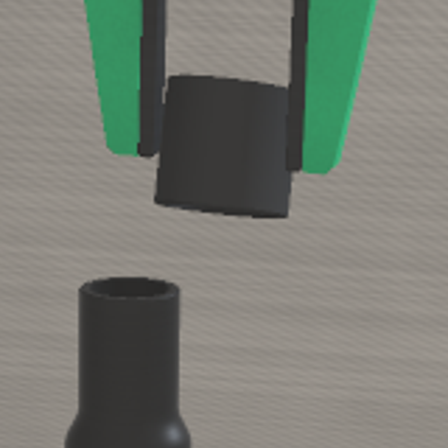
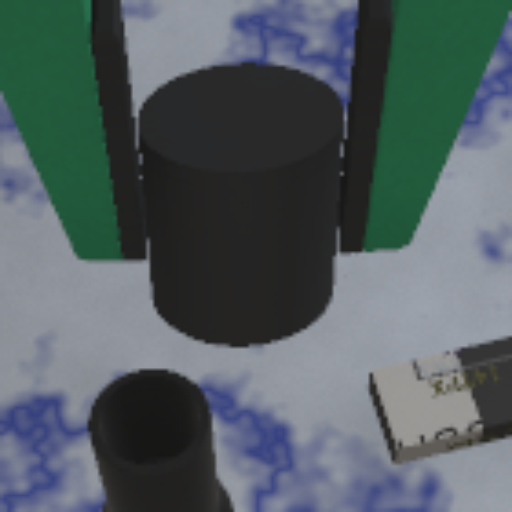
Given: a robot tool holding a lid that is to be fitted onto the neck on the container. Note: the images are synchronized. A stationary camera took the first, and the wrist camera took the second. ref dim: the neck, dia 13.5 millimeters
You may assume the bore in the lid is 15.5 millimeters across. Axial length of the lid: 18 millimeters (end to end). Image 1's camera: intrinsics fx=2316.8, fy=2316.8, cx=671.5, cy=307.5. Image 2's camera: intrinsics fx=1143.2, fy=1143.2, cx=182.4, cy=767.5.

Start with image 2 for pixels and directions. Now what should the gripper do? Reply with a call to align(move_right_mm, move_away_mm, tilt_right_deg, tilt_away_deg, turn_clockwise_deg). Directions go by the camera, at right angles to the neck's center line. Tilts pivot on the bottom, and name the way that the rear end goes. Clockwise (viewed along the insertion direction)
align(-11.1, -6.9, -2, -16, 0)
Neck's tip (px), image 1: (129, 287)
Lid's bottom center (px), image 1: (221, 211)
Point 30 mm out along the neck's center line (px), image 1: (132, 69)
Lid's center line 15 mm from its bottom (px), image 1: (232, 104)
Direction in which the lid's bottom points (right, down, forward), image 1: [-0.10, 0.99, -0.04]
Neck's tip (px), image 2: (149, 419)
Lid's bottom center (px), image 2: (242, 291)
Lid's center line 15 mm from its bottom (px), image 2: (240, 143)
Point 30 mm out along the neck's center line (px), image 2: (112, 209)
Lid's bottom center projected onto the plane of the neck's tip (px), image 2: (244, 354)
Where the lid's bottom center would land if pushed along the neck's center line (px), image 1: (219, 281)

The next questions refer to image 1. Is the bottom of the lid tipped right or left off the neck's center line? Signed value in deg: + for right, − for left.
-5

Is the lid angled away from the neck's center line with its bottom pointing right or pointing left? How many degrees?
Left, 5°

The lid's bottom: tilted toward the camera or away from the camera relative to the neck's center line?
Toward

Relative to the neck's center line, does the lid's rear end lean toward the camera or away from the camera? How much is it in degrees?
Away, 15°

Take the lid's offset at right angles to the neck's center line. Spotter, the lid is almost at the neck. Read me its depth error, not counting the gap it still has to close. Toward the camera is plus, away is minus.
-4.8 mm

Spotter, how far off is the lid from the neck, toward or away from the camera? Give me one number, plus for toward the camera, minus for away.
-4.8 mm
